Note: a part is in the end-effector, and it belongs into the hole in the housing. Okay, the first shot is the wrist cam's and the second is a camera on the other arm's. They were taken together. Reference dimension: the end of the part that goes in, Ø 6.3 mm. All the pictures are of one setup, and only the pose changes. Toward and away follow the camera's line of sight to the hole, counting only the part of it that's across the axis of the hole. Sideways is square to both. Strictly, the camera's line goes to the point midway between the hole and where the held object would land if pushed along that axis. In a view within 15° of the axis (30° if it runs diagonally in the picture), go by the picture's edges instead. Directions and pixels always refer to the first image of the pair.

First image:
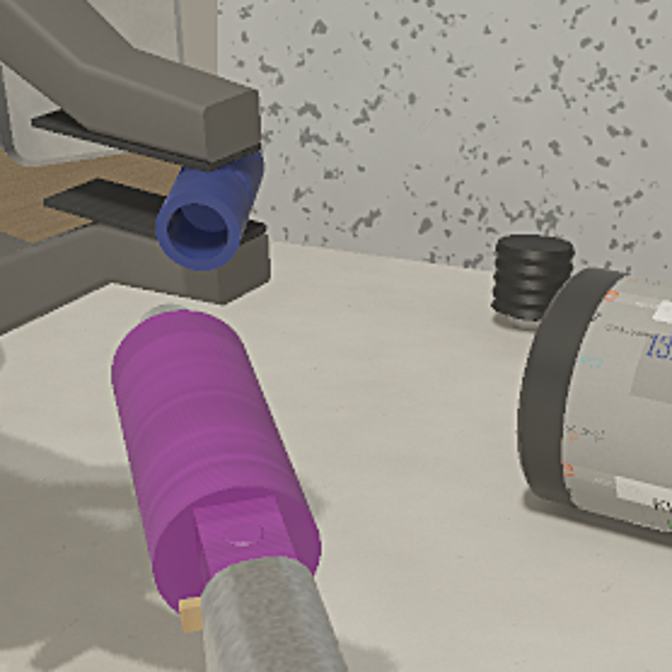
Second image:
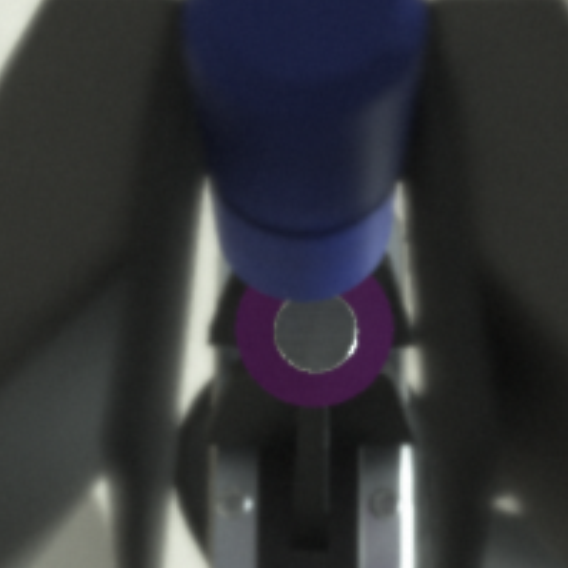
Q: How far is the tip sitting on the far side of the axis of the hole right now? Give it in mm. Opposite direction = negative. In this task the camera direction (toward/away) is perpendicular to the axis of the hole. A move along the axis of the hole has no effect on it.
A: -2
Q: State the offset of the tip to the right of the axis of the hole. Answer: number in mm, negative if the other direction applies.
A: 1
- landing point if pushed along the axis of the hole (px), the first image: (212, 223)

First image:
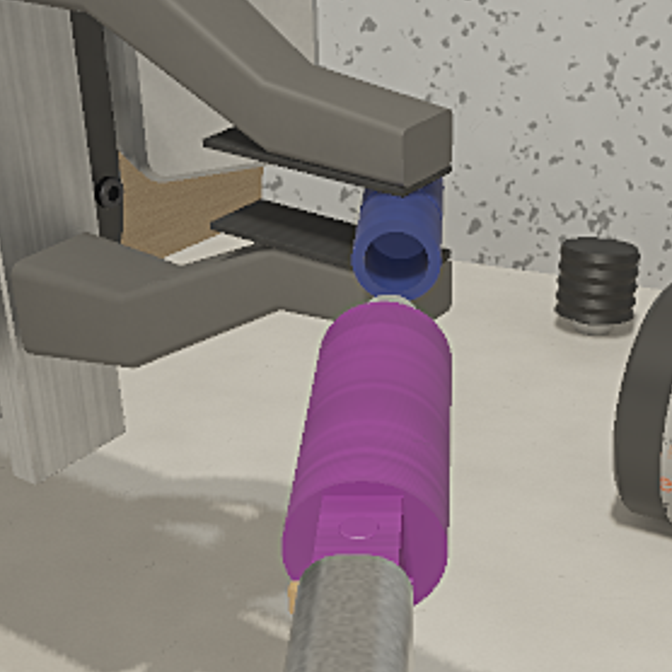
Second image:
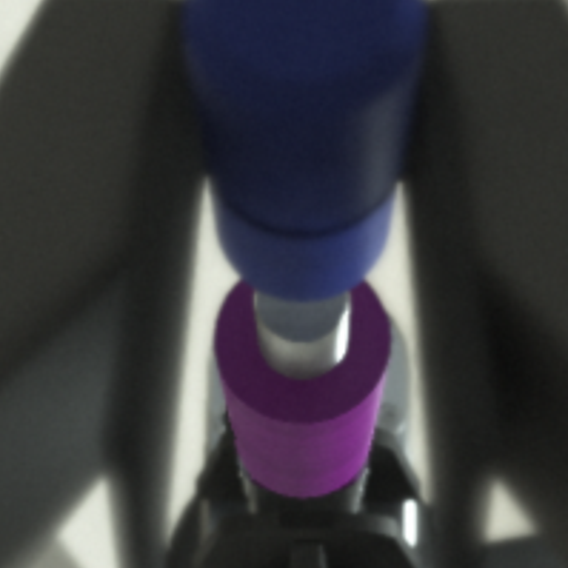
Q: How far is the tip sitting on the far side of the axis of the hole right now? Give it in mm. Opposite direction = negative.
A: 0
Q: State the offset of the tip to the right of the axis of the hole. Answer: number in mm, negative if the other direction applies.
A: 0
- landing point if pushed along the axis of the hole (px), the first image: (396, 261)
